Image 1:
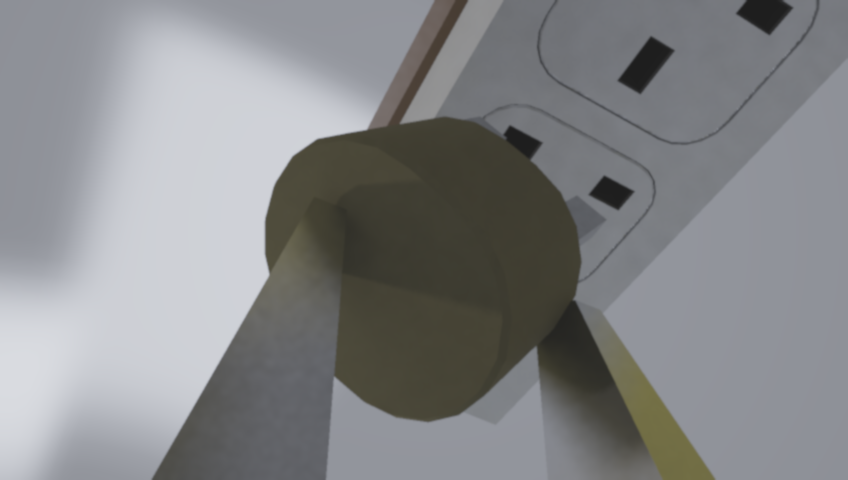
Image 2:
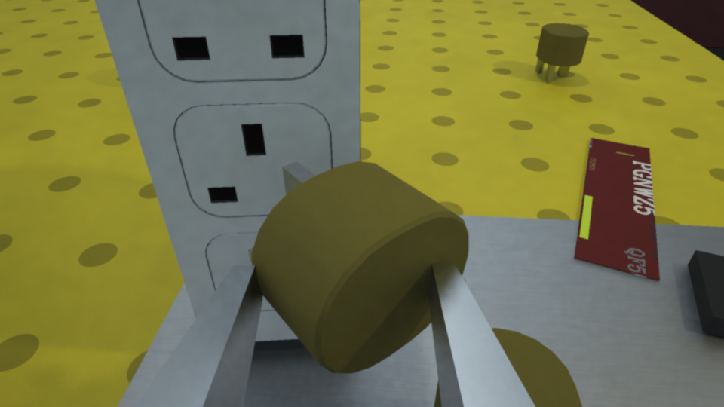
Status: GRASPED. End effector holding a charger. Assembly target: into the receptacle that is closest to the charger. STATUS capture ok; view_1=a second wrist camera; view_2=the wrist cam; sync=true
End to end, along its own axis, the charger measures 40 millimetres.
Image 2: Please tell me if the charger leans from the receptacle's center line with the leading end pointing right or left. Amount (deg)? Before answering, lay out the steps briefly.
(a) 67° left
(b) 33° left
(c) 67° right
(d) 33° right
Leading end at [293, 202]
30 mm back along its center line: [368, 267]
If it were straight, that would be at [285, 290]
The difference has a component of 80.4 px right
At about 4.88 px/mm, that's 80.4 / 4.88 = 16.5 mm
Its tail end leans asin(16.5 / 30) = 33° that way, so its leading end points left
Answer: b
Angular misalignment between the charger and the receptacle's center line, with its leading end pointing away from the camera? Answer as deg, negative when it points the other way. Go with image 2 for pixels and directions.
9
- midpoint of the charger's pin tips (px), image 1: [506, 215]
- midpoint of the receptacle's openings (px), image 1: [539, 204]
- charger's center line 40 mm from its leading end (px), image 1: [370, 282]
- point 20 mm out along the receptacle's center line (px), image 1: [549, 264]
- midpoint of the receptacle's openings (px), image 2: [257, 164]
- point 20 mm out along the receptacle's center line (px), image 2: [248, 207]
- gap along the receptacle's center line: 15.0 mm
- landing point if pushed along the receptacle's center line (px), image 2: [296, 170]
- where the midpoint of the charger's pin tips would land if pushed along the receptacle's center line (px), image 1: [502, 174]
